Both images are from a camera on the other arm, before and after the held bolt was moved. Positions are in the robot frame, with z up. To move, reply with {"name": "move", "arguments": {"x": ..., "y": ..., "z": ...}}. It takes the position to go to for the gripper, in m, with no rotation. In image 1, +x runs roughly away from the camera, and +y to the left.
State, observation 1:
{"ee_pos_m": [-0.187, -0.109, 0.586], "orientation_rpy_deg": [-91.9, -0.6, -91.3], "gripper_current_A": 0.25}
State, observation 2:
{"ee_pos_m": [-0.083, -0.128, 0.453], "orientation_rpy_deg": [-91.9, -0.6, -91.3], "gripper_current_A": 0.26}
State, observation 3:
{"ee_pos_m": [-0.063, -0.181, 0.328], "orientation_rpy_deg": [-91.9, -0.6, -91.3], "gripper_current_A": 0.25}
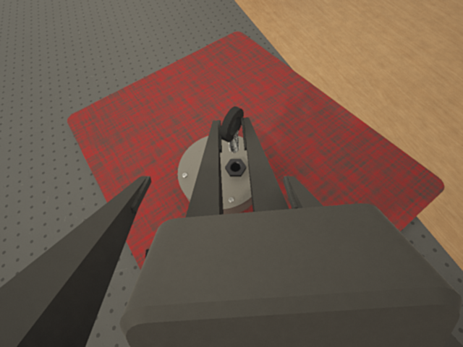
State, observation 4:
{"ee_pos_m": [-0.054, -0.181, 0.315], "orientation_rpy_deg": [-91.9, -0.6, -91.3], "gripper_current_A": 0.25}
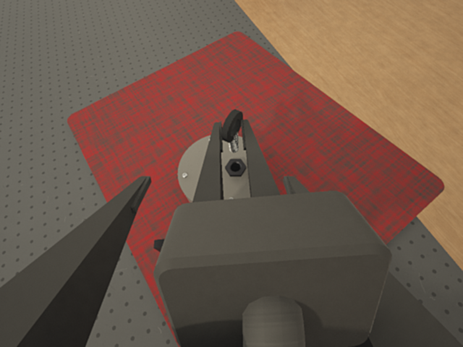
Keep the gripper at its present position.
{"name": "move", "arguments": {"x": -0.054, "y": -0.181, "z": 0.315}}
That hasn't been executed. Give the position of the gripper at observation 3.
[-0.063, -0.181, 0.328]
